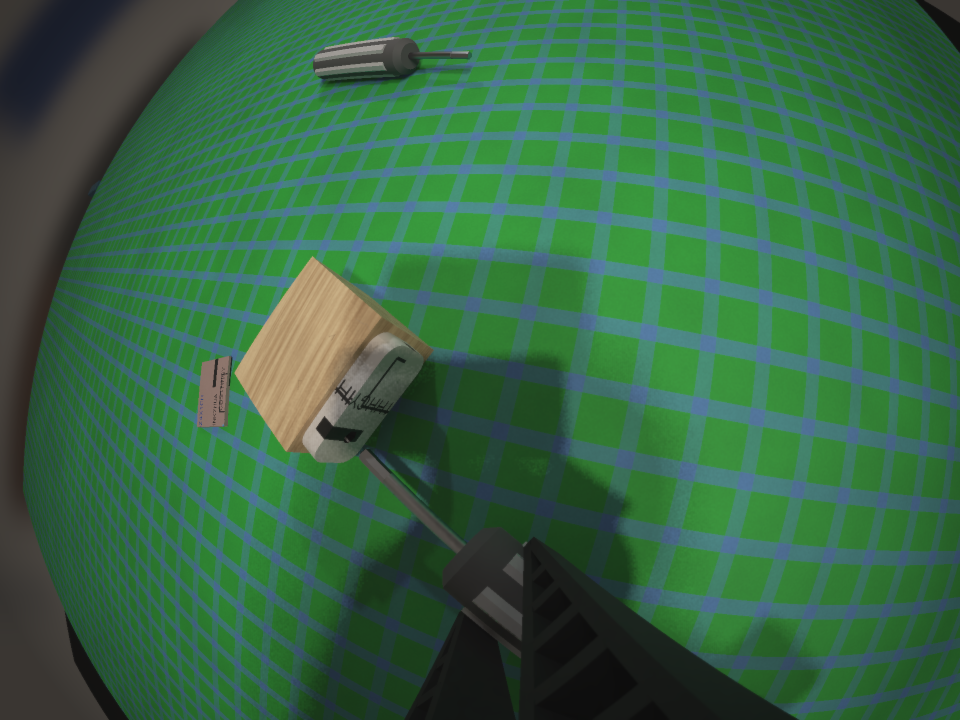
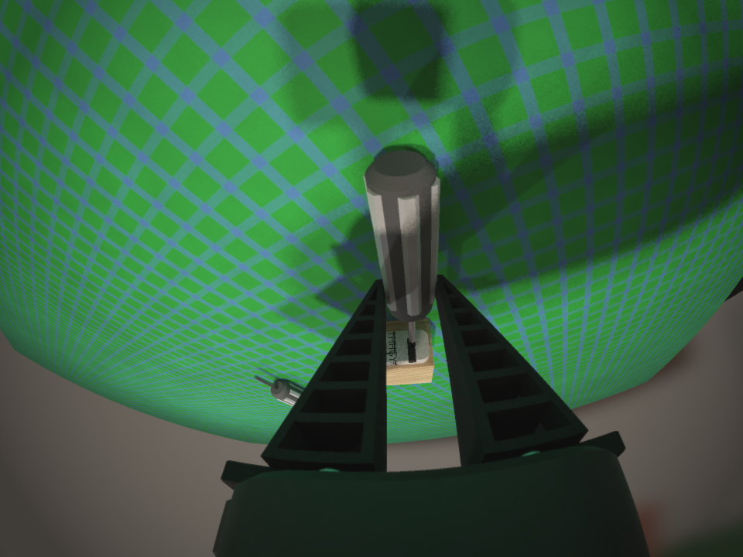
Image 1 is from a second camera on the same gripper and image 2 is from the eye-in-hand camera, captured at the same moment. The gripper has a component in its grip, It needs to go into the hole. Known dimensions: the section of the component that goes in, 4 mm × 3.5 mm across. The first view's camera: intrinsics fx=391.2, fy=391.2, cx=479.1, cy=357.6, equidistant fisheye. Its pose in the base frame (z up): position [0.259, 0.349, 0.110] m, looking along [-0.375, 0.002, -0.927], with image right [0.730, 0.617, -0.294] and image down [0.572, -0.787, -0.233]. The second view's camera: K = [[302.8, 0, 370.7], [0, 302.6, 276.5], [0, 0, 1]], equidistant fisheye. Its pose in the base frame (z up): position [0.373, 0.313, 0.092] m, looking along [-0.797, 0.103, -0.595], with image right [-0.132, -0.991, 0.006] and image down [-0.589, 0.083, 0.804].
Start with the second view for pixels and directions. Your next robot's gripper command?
It's lined up and straight, so push it straight in.
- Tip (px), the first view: (363, 453)
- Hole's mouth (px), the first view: (349, 437)
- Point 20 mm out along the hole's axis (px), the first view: (396, 487)
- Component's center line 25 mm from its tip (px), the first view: (429, 518)
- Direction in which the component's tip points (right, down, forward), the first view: [-0.74, -0.58, 0.34]
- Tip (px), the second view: (412, 340)
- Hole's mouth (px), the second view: (412, 344)
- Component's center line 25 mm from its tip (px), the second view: (411, 318)
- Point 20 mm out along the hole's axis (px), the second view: (411, 329)
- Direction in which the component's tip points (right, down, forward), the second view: [0.14, 0.62, 0.78]
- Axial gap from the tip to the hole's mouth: 6.6 mm
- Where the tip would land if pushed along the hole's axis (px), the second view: (412, 344)
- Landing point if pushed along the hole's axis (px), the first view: (349, 437)
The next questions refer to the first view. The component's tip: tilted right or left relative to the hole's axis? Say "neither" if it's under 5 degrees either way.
neither
